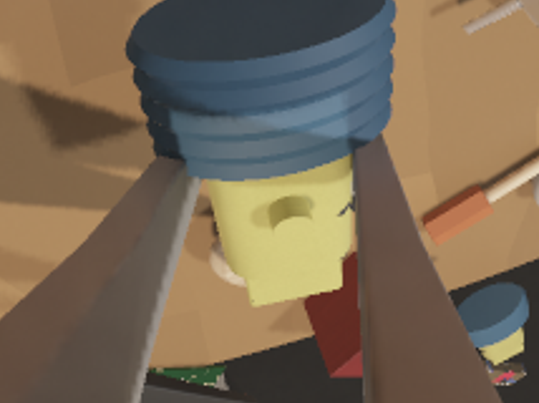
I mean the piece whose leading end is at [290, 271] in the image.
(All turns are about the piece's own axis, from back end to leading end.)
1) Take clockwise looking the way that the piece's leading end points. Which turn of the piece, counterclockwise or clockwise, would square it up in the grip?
Clockwise
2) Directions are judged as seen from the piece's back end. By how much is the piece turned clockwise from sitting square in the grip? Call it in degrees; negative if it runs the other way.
-13.3
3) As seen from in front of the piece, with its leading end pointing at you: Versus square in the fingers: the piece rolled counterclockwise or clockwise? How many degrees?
13.3 degrees clockwise
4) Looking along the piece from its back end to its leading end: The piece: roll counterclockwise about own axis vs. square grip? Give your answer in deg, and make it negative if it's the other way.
13.3
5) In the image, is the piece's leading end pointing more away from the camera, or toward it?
Away
